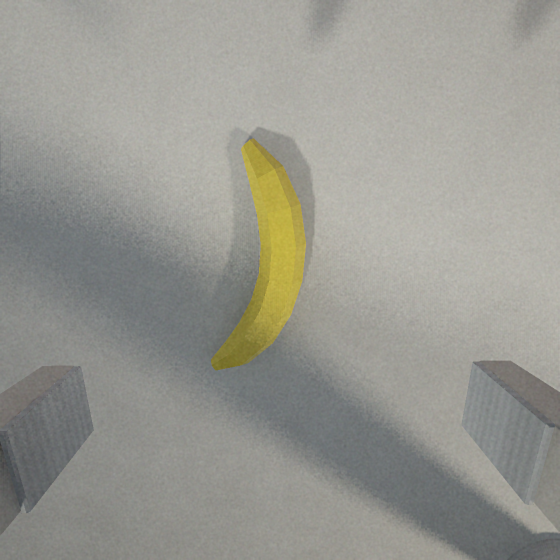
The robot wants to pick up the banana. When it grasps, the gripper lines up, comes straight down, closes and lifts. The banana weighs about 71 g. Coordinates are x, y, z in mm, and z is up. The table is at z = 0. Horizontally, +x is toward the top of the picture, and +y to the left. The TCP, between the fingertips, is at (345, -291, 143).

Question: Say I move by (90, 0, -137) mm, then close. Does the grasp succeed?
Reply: No
